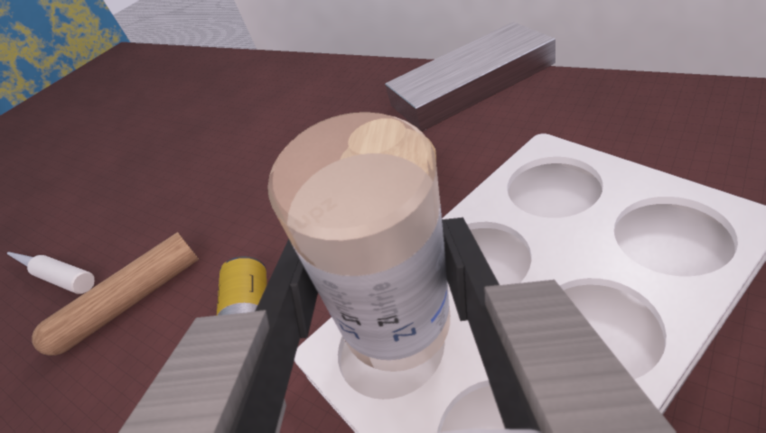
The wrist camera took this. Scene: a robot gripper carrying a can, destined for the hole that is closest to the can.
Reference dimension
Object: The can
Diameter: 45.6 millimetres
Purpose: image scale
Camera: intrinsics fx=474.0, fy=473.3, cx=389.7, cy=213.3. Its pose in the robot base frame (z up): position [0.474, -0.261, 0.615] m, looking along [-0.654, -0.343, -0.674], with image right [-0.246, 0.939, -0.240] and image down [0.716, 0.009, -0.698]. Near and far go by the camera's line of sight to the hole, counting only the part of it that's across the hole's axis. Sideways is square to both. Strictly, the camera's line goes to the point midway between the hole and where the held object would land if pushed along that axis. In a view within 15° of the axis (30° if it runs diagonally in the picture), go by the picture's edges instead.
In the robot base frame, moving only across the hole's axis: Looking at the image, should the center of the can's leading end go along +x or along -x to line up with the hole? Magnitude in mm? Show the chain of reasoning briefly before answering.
Move right ≈ -6.9 mm, along [-0.58, 0.82, 0.00]
Move to the far side ≈ 0.0 mm, along [-0.82, -0.58, 0.00]
x: -6.9 × -0.58 + 0.0 × -0.82 = 4.0 mm
So: +x, 4.0 mm

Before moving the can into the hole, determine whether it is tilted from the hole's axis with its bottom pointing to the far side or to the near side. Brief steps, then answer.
If it were straight, the can would be seen about 36° from end-on
It's seen about 26° from end-on
Its top leans 36 - 26 = 10° to the near side, so its bottom points to the far side
So: Far side

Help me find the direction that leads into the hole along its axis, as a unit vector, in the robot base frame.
[0.00, 0.00, -1.00]

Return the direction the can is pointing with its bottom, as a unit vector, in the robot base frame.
[-0.11, -0.13, -0.99]

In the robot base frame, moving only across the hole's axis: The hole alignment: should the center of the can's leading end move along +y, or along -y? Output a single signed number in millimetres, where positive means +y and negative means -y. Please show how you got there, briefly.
Move right ≈ -6.9 mm, along [-0.58, 0.82, 0.00]
Move to the far side ≈ 0.0 mm, along [-0.82, -0.58, 0.00]
y: -6.9 × 0.82 + 0.0 × -0.58 = -5.7 mm
So: -5.7

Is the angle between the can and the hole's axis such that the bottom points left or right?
Left

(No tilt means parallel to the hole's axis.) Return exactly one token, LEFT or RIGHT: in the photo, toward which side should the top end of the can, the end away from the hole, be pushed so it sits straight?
LEFT
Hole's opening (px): (390, 345)
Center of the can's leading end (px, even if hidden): (396, 319)
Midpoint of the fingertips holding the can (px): (379, 248)
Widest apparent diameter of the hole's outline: 111 px
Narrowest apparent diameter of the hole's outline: 95 px
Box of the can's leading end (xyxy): [347, 276, 445, 368]
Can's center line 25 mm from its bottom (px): (387, 290)
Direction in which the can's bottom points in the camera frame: [0.14, 0.61, 0.78]
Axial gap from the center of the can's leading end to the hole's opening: 15.6 mm
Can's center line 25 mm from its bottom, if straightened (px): (381, 283)
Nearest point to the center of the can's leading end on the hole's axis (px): (381, 326)
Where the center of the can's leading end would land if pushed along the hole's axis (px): (404, 338)
